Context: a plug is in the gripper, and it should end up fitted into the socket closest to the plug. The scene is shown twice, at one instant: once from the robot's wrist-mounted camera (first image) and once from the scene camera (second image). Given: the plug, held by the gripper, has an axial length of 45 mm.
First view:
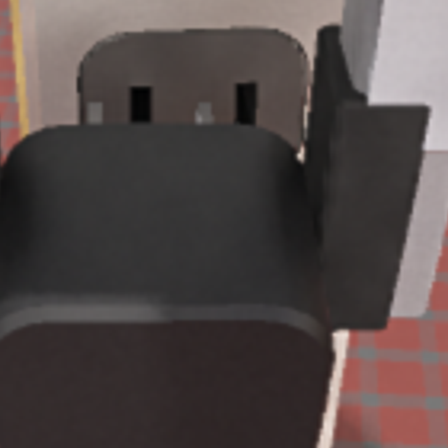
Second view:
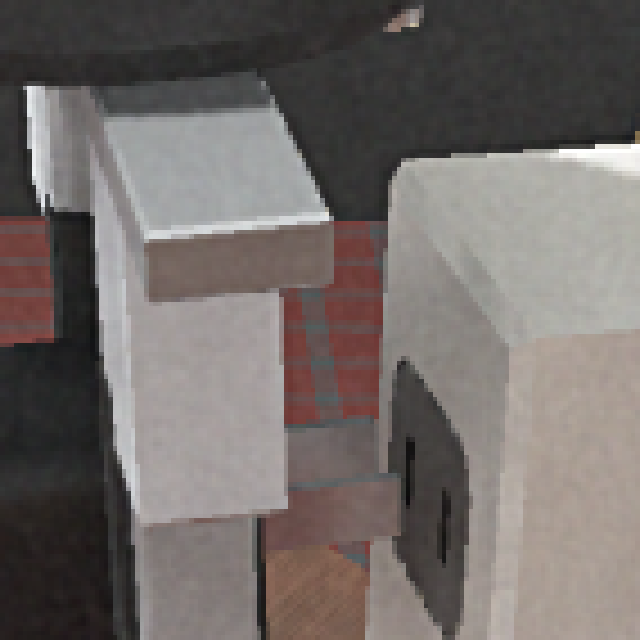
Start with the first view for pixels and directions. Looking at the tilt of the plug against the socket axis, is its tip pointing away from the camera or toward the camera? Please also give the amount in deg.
Toward, 3.3°
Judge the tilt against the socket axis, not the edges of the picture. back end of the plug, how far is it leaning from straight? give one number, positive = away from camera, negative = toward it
+3.3°
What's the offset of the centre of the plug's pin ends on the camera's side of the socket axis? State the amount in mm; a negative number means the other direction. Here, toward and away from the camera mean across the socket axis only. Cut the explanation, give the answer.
1
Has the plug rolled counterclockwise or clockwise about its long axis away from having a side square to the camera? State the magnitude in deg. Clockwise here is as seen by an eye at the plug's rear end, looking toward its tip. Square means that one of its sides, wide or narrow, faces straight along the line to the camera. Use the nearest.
Clockwise, 1.6°
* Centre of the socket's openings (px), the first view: [193, 111]
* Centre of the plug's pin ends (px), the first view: [149, 122]
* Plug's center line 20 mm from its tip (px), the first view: [152, 234]
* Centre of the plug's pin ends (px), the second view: [388, 474]
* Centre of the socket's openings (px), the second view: [426, 498]
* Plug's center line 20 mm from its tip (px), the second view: [189, 497]
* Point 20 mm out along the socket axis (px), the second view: [227, 515]
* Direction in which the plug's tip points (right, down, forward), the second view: [0.99, -0.12, 0.10]
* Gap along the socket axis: 2 mm
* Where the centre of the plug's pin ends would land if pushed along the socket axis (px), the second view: [411, 472]
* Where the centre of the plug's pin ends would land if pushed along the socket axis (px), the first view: [147, 111]
